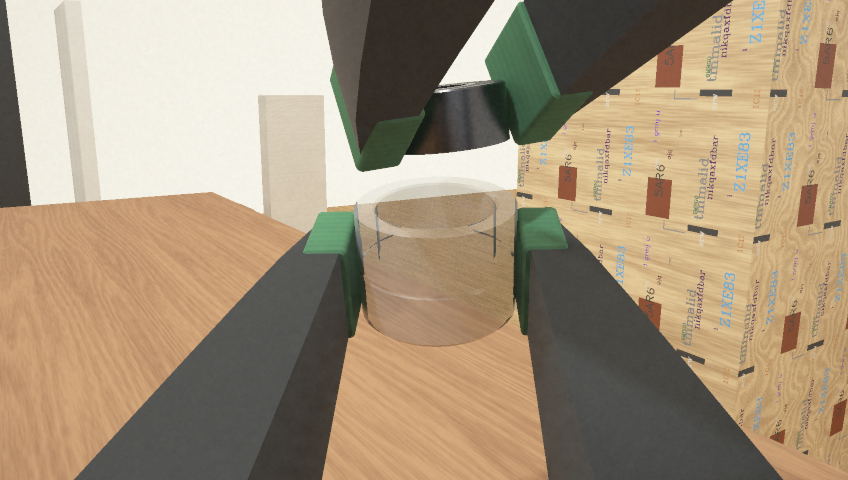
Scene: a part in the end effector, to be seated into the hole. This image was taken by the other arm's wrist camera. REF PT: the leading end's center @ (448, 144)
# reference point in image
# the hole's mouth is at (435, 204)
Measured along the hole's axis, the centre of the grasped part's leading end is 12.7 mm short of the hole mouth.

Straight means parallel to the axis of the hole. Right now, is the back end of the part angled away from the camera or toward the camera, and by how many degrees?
Away from the camera, 10 degrees
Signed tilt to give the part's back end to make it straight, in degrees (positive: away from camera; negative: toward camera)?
-10°
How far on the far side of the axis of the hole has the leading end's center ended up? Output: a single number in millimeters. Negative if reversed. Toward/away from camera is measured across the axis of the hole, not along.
-1
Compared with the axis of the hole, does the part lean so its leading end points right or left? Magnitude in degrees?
Right, 5 deg
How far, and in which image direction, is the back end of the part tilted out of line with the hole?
5° to the left
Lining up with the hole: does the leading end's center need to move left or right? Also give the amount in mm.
Left, 3 mm
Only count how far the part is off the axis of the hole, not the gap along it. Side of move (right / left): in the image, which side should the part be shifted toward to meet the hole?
Left
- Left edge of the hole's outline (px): (375, 205)
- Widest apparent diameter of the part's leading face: 122 px
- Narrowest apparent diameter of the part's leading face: 16 px
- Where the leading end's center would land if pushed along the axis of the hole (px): (450, 204)
